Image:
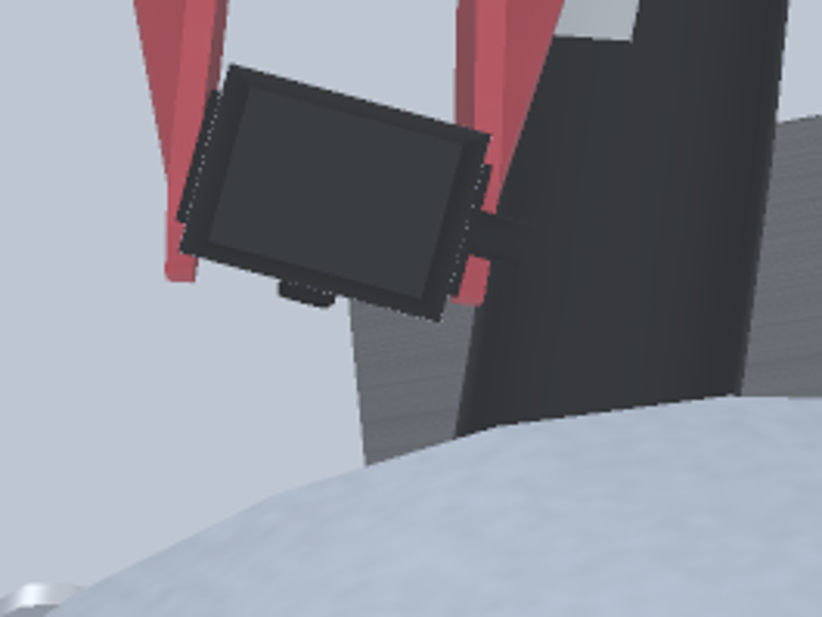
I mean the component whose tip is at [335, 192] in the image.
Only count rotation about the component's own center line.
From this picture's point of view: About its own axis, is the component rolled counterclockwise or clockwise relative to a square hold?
Clockwise
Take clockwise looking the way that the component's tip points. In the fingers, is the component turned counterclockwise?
Yes
